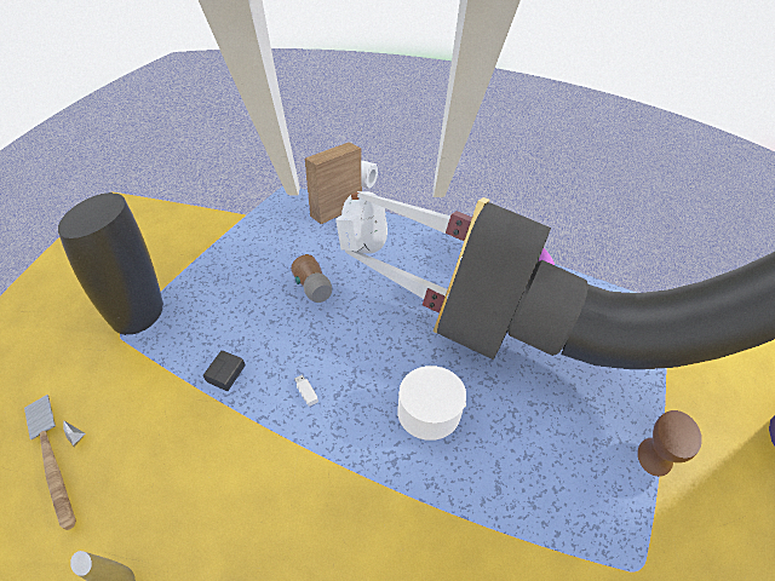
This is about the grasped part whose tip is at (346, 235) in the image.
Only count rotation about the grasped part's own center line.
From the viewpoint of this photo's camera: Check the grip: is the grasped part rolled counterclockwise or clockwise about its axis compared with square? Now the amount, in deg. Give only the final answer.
Counterclockwise, 19°
